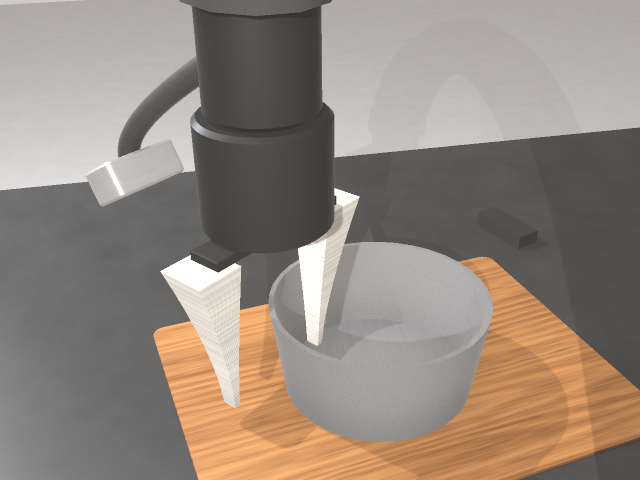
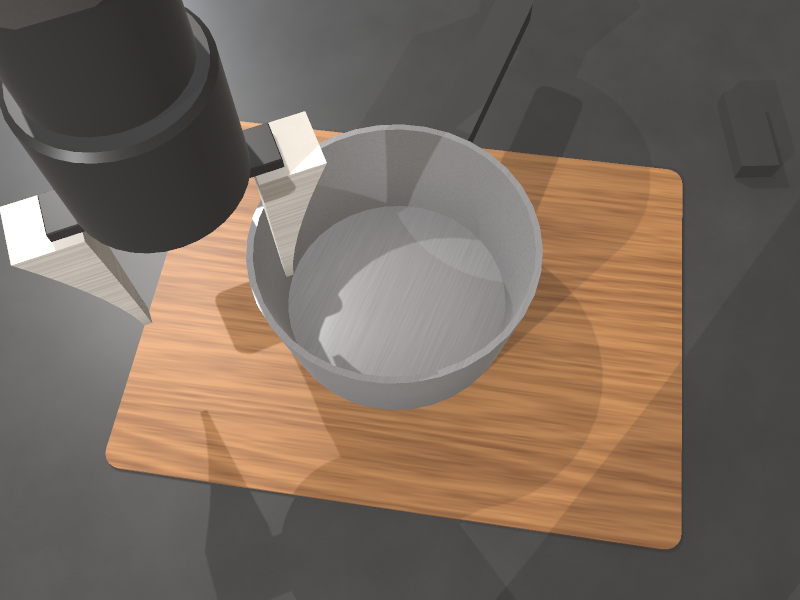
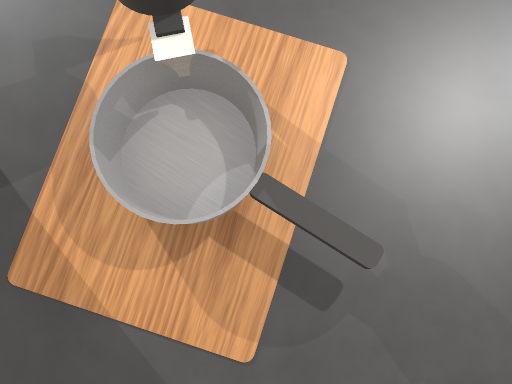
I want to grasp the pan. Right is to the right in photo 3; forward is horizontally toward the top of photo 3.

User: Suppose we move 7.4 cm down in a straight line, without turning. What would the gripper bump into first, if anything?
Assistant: The pan
